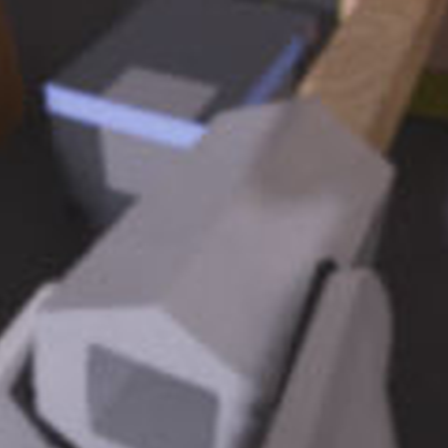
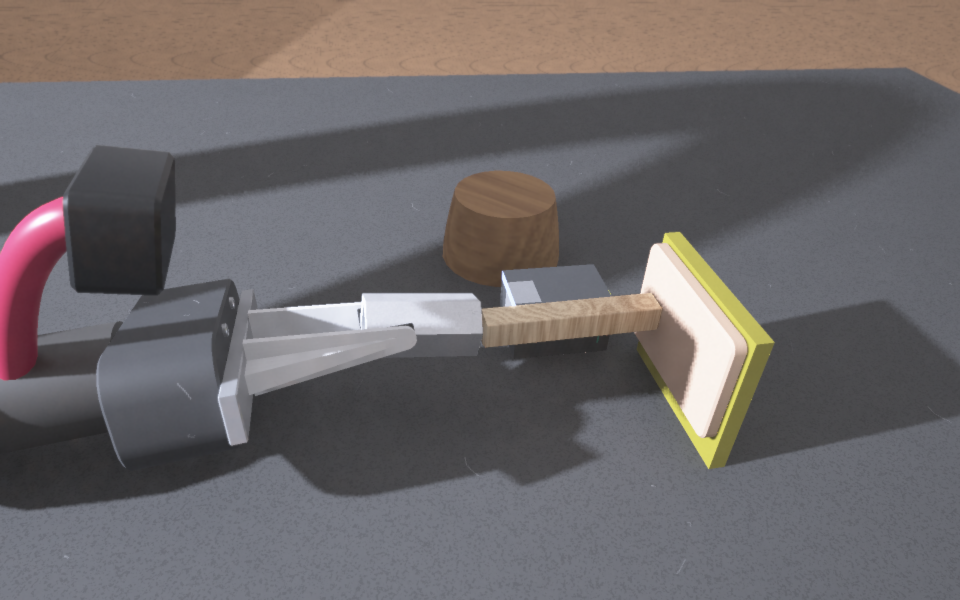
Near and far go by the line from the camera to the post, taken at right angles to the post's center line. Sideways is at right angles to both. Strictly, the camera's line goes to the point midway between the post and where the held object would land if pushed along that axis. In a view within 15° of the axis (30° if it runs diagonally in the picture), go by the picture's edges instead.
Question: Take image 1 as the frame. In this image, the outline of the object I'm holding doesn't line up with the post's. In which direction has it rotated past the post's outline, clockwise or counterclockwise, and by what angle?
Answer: Clockwise, 8°.

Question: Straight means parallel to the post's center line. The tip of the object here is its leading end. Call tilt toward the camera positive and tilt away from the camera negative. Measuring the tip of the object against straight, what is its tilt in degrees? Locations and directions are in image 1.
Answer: -6°

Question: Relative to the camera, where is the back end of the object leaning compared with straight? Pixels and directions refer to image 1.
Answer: Toward the camera

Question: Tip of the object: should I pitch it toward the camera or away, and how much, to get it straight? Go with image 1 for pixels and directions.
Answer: Toward, 6°

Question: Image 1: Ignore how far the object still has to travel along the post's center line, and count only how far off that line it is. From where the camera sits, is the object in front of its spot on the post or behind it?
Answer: in front

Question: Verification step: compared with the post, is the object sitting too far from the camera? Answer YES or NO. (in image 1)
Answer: NO

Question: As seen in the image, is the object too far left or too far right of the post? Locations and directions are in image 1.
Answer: Too far left

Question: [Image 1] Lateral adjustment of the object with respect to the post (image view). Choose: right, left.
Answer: Right

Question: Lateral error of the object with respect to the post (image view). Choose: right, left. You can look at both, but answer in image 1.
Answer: Left
